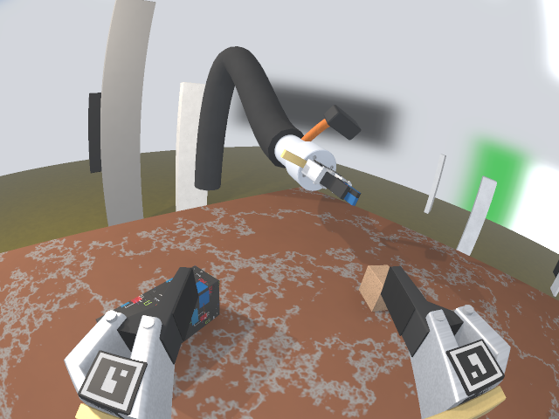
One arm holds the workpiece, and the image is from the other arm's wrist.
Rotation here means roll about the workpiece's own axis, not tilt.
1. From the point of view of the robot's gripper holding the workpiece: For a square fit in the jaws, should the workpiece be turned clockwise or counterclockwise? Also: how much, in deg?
9.9 degrees counterclockwise
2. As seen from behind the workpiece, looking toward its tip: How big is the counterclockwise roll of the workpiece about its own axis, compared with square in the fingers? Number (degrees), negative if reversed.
-9.9
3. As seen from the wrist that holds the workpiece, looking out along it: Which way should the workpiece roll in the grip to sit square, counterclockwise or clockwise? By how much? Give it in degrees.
9.9 degrees counterclockwise
